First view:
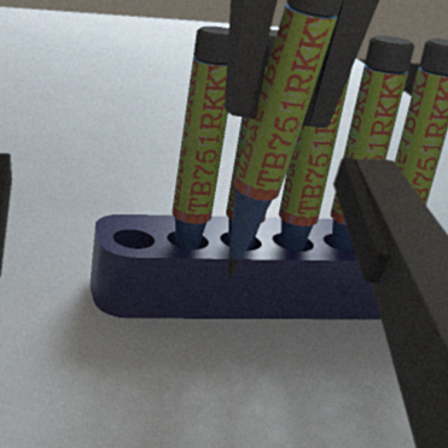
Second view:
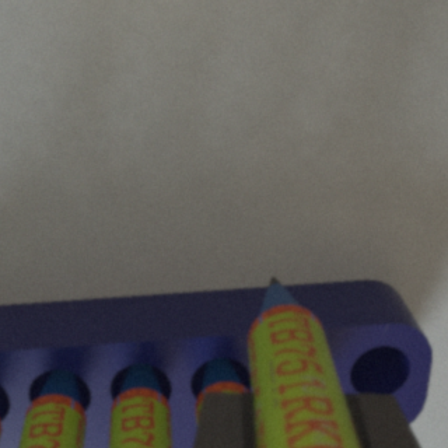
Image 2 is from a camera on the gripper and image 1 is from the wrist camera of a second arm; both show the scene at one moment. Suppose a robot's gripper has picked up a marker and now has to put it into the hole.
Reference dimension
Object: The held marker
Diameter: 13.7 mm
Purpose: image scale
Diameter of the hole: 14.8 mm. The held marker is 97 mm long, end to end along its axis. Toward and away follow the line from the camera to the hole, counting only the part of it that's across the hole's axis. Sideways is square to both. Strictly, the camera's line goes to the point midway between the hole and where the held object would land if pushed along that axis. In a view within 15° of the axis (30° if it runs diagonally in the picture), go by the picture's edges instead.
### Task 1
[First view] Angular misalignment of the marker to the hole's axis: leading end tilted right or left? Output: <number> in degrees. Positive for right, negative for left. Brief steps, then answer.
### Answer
Leading end at (229, 276)
50 mm back along its center line: (272, 135)
If it were straight, that would be at (255, 128)
The difference has a component of 17.3 px right
At about 3.53 px/mm, that's 17.3 / 3.53 = 4.9 mm
Its back end leans asin(4.9 / 50) = 6° that way, so its leading end points left
Final answer: -6
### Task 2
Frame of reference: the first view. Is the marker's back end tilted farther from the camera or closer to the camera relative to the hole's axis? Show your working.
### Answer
If it were straight, the marker would be seen about 61° from end-on
It's seen about 58° from end-on
Its back end leans 61 - 58 = 3° closer to the camera, so its leading end points farther from the camera
Final answer: closer
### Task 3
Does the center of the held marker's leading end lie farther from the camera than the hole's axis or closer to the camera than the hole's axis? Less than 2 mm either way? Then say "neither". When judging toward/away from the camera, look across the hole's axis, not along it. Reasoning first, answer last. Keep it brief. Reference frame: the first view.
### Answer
The first view: leading end at (229, 276), hole at (133, 238)
The second view: leading end at (273, 279), hole at (380, 372)
Let g be the gap along the axis, d the offset away from the first view's camera, and s the offset to the right in the first view
s ≈ 32.7 mm
In the first view it looks -8.3 mm out along the axis: 0.89 g + 0.45 d - 0.03 s = -8.3
In the second view it looks -11.7 mm across the axis (right is positive): -0.68 d - 0.73 s = -11.7
Solving: g = 0.8 mm, d = -17.9 mm
Final answer: closer
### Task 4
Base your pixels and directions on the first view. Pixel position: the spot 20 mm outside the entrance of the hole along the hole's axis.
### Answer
(139, 186)
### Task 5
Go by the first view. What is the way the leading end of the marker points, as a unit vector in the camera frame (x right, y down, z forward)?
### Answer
[-0.16, 0.87, 0.47]
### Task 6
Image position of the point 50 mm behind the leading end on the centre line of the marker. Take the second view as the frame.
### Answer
(295, 385)
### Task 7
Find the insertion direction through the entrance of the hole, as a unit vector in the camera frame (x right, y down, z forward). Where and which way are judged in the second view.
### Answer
[-0.07, -0.58, 0.81]
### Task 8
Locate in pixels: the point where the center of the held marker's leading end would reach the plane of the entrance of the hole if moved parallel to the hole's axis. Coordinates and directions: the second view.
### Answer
(273, 277)
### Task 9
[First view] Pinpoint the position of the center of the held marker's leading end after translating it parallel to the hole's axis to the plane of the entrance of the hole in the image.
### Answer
(228, 279)
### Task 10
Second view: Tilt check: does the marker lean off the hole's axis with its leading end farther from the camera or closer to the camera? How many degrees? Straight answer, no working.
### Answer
farther, 7°
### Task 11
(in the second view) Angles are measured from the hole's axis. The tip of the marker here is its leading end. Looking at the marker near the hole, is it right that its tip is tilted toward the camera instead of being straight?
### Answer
No
